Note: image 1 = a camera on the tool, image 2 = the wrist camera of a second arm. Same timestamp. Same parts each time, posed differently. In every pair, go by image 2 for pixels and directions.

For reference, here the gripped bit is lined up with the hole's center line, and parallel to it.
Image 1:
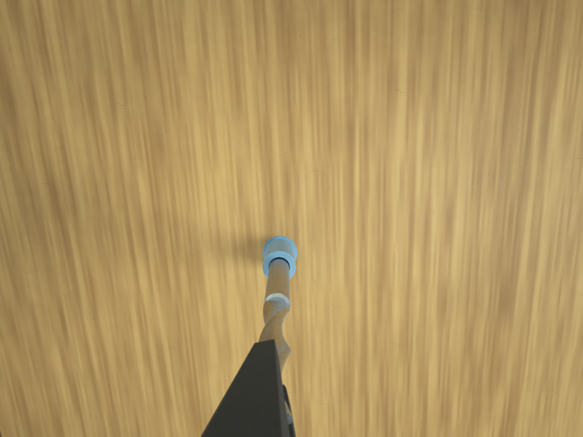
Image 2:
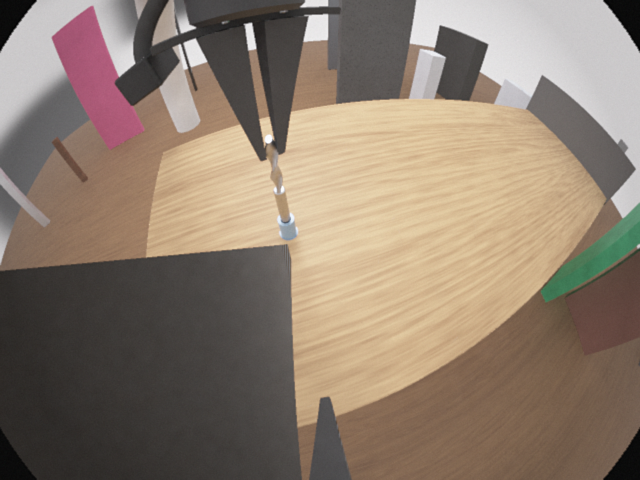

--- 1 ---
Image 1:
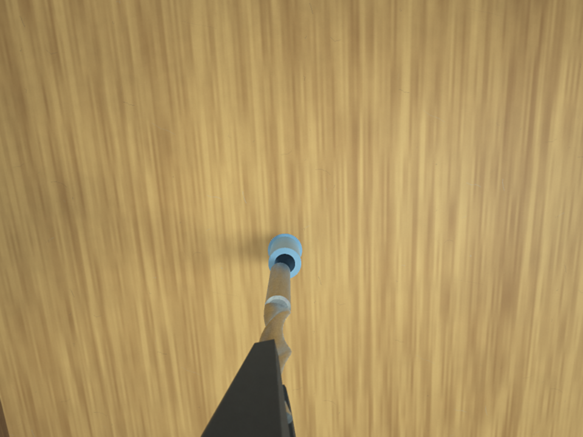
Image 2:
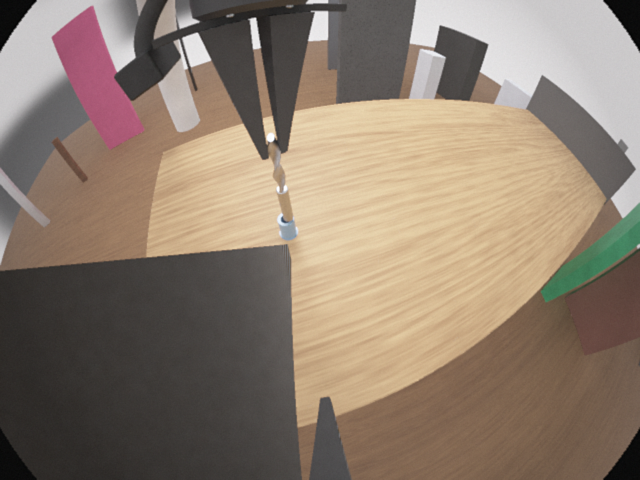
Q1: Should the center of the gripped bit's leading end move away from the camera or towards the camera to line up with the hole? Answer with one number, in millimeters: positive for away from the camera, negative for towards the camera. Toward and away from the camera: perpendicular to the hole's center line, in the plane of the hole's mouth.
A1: 2.7
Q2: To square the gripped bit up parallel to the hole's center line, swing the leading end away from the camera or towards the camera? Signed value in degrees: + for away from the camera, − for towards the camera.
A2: 0
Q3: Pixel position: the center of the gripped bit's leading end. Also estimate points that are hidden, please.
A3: [288, 217]
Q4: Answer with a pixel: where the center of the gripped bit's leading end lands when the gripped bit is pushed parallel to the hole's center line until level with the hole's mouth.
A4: [289, 219]

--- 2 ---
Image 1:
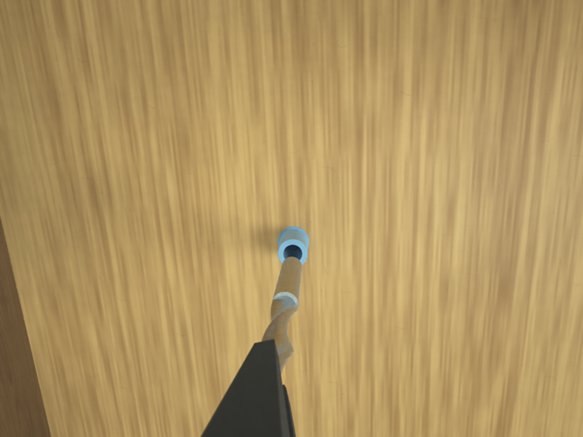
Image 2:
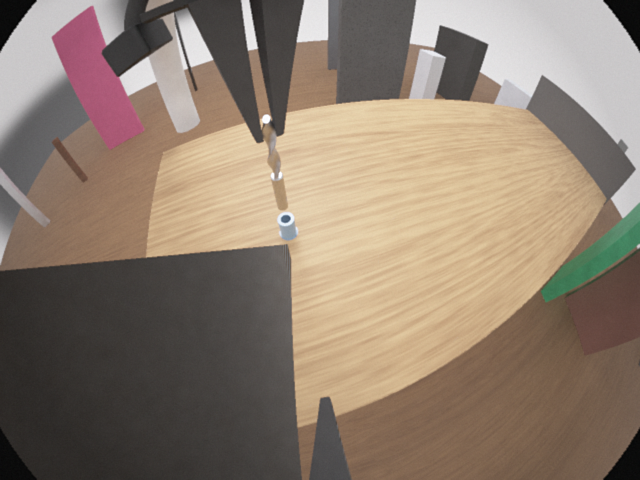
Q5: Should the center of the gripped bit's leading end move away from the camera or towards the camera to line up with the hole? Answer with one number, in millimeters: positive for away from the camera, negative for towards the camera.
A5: 0.0
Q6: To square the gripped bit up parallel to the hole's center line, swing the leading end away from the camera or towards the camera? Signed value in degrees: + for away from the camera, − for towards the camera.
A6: -3
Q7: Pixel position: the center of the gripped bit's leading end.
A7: [282, 206]
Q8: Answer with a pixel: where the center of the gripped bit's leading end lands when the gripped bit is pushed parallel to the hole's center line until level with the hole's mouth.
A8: [285, 218]

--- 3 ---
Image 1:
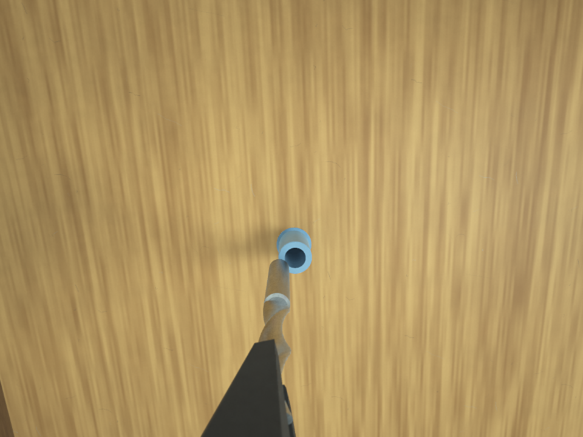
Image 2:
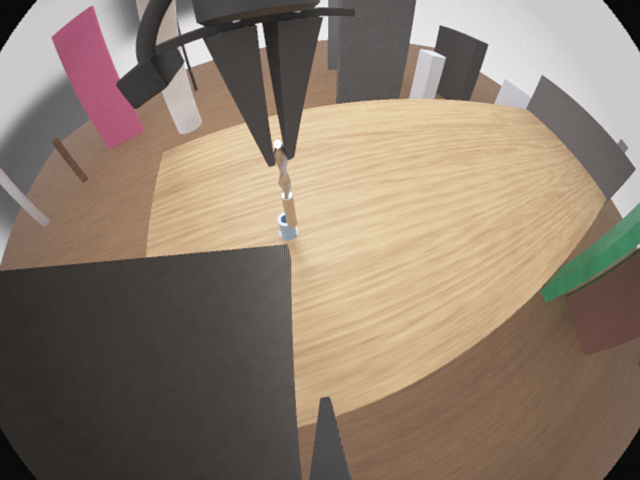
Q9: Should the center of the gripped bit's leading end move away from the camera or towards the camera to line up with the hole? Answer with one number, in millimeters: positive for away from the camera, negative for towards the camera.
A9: 9.9
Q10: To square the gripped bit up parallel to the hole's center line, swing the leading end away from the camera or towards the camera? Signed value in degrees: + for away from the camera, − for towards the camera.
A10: 0
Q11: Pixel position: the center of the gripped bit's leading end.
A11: [292, 223]
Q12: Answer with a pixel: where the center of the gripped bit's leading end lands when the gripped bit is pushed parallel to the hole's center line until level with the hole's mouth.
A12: [292, 224]

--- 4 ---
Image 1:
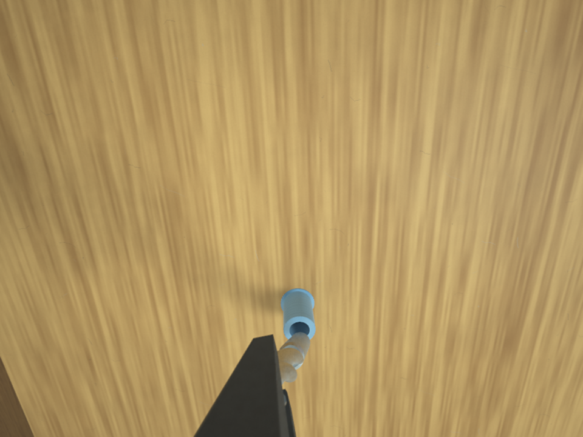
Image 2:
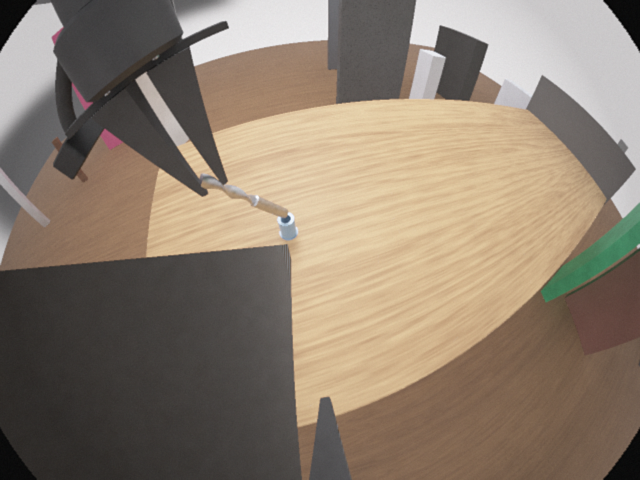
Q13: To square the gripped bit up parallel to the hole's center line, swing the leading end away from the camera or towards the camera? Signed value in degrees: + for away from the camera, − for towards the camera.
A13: -10
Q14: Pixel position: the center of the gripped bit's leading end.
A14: [284, 213]
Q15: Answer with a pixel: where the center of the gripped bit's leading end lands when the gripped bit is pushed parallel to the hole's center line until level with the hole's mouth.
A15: [286, 218]

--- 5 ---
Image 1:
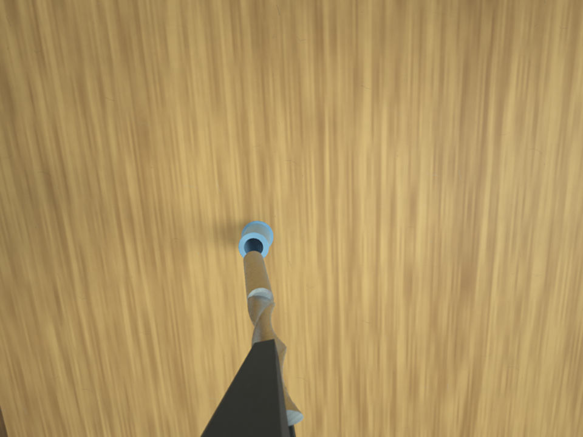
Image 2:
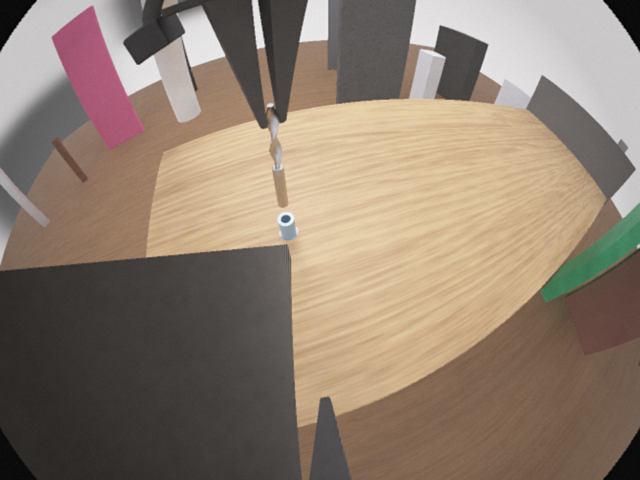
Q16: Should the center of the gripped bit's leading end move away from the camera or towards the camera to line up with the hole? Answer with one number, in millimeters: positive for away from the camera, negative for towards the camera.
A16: -2.3
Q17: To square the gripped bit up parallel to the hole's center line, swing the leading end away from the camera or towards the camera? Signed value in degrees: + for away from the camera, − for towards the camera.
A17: 9
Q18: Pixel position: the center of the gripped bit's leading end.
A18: [283, 205]
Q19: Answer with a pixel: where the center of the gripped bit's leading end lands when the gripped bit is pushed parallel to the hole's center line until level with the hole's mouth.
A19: [286, 217]
